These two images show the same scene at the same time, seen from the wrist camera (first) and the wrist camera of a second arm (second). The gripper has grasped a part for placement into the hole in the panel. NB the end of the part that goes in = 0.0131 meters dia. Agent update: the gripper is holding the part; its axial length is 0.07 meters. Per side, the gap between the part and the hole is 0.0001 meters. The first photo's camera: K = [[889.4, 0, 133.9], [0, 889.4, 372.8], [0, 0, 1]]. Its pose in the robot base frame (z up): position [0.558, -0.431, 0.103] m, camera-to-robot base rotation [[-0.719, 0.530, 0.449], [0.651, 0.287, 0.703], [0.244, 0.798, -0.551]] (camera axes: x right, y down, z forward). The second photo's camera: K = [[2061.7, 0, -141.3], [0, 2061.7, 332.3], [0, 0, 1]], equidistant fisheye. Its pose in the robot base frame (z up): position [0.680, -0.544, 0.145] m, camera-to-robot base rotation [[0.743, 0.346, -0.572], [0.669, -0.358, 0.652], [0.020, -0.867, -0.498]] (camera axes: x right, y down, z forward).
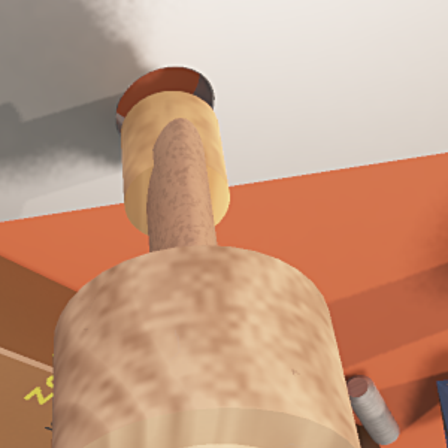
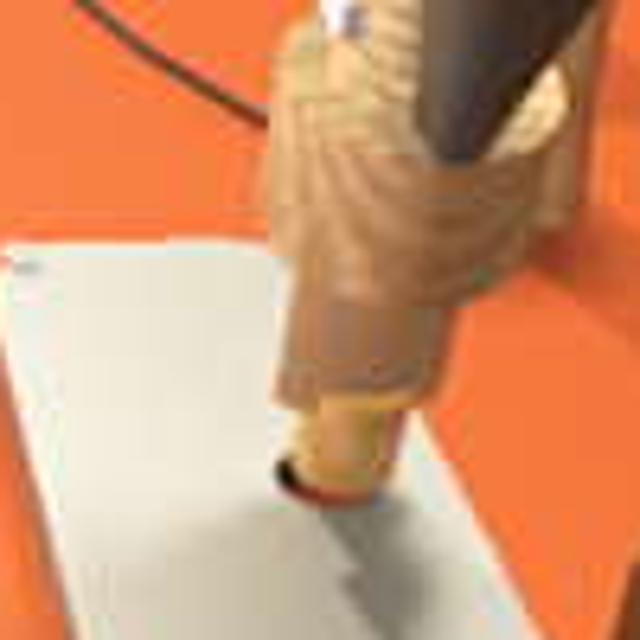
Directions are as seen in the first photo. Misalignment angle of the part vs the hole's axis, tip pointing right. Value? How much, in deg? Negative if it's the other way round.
10.2
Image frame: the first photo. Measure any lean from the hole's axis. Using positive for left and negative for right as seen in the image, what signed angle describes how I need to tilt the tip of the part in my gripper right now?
10.2°
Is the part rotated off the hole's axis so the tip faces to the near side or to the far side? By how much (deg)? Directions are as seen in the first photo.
6.5° to the far side
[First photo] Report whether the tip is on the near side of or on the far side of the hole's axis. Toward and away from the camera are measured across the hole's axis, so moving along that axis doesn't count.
Far side
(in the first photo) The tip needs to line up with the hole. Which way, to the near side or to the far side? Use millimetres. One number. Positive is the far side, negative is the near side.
-1.4
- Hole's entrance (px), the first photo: (165, 111)
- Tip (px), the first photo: (169, 130)
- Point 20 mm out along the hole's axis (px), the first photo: (208, 216)
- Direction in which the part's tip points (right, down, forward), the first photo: [-0.04, -0.79, 0.61]
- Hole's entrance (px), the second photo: (328, 477)
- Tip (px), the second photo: (343, 460)
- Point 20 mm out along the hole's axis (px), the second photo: (352, 332)
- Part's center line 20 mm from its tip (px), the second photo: (370, 335)
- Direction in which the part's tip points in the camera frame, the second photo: [0.01, 0.75, 0.67]
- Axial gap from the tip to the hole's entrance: 2.2 mm
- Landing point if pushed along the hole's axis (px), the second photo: (340, 476)
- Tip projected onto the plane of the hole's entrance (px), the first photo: (165, 120)
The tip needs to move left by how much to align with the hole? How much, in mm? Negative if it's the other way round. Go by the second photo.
1.4
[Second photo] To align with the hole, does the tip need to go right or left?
Left
